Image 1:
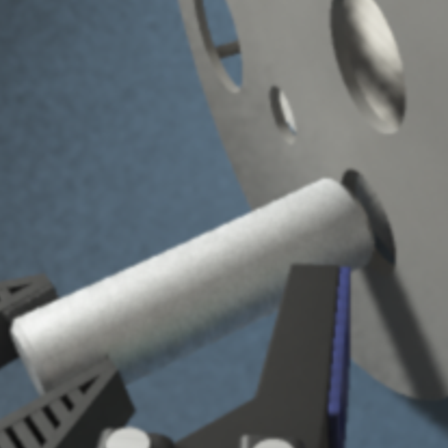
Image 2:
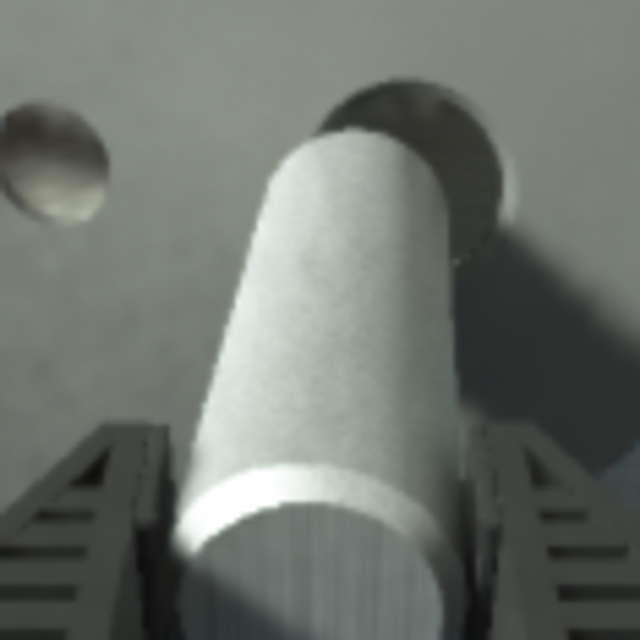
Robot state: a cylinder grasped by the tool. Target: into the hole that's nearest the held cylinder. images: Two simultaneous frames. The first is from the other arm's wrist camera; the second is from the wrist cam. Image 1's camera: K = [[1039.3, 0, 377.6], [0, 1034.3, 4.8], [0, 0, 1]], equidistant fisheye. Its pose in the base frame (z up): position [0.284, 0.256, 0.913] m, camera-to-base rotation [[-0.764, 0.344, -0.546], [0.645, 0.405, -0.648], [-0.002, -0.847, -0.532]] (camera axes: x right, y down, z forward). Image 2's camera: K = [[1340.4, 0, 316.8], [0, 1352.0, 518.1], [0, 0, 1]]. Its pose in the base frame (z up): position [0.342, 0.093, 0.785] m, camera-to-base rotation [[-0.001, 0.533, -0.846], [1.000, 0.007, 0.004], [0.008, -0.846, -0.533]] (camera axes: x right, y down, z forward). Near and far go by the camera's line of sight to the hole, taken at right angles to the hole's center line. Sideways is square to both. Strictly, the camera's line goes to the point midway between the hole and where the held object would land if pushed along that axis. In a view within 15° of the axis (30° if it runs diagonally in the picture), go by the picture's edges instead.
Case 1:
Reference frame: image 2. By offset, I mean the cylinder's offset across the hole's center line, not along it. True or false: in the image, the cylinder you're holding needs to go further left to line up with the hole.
False
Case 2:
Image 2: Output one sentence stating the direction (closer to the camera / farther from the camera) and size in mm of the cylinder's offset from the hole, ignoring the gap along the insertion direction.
The cylinder is 6.3 mm farther from the camera.
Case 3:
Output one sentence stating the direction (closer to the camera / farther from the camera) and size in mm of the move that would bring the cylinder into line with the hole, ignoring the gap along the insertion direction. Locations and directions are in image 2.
Move it 6.3 mm closer to the camera.
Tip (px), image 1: (349, 219)
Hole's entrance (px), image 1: (367, 223)
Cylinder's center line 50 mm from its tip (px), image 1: (184, 299)
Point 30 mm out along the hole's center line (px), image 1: (261, 262)
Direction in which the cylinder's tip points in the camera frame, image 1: [0.80, -0.32, 0.50]
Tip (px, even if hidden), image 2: (355, 218)
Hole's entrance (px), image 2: (408, 190)
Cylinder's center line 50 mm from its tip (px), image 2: (336, 380)
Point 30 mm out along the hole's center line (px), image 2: (374, 271)
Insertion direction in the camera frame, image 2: [0.19, -0.52, 0.83]
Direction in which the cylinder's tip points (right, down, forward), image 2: [0.06, -0.53, 0.84]
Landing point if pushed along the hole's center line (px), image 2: (357, 214)
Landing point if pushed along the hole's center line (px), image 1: (354, 217)
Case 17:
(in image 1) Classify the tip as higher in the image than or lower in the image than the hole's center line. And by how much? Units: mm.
Higher, 2.6 mm
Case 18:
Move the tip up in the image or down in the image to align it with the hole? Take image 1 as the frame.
Down
